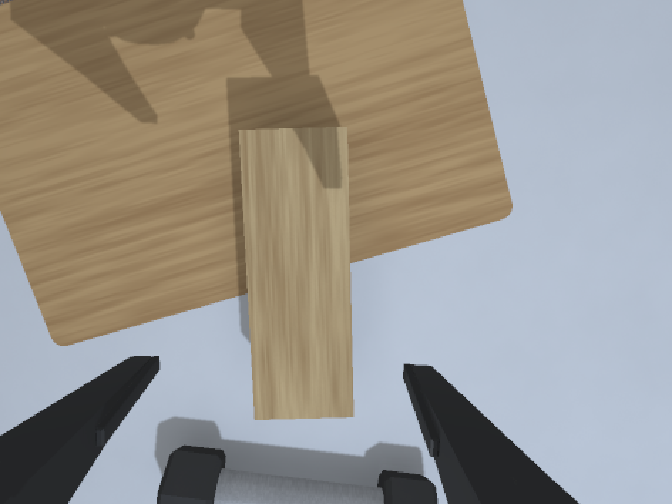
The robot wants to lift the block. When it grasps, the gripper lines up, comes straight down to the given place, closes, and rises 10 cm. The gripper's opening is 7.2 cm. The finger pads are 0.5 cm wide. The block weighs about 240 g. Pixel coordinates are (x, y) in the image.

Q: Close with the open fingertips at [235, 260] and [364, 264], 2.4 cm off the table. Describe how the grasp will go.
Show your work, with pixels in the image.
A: Way in: clear.
The fingers overlap it by 3.0 cm from their tips.
Width at the pads: 5.0 cm
Once gripped, the pads press on it head-on.
Weight: about 240 g
Center of mass: [301, 264], 0.1 cm horizontally from the middle of where it's gripped
The pads can hold that.
Answer: It's held firmly, and lifts cleanly.
